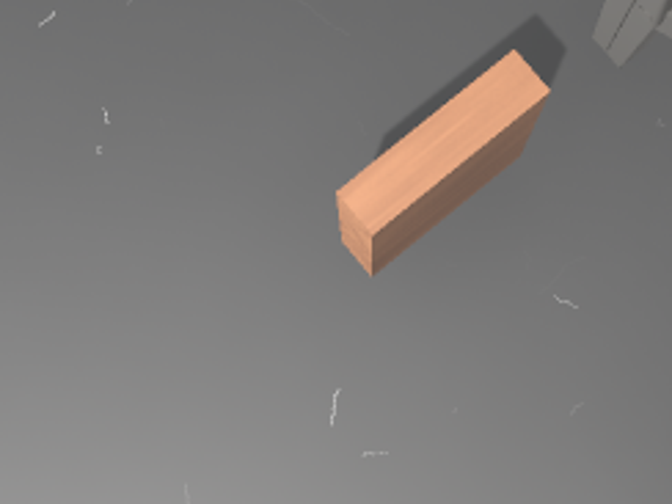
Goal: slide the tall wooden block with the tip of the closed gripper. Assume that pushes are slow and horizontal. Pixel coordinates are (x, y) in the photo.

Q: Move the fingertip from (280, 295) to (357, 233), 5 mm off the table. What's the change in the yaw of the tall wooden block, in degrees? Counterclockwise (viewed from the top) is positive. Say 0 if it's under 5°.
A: 0
